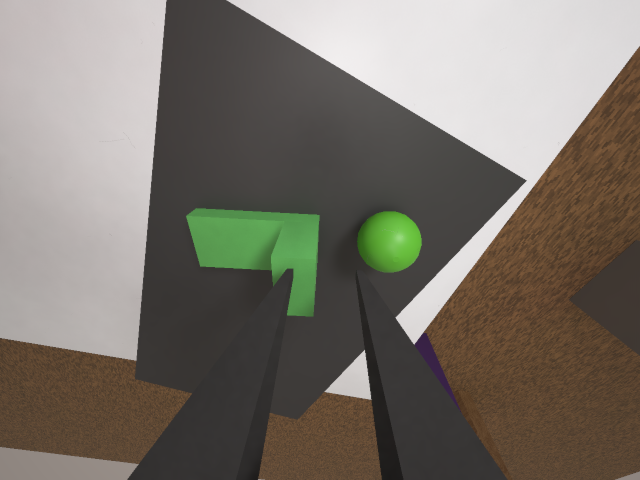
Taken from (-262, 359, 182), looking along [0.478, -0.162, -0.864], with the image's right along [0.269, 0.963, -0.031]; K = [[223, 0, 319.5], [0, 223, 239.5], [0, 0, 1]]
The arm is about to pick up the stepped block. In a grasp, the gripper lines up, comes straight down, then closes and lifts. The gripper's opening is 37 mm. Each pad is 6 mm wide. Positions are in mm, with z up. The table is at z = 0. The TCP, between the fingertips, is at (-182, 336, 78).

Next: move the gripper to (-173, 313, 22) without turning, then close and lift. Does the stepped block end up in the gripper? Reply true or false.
true

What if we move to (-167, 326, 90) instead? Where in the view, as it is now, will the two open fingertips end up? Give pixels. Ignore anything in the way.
(281, 308) and (345, 310)

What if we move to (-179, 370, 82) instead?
(351, 269) and (418, 271)

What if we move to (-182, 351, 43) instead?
(319, 237) and (370, 238)

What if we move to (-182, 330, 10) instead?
(297, 224) and (340, 225)
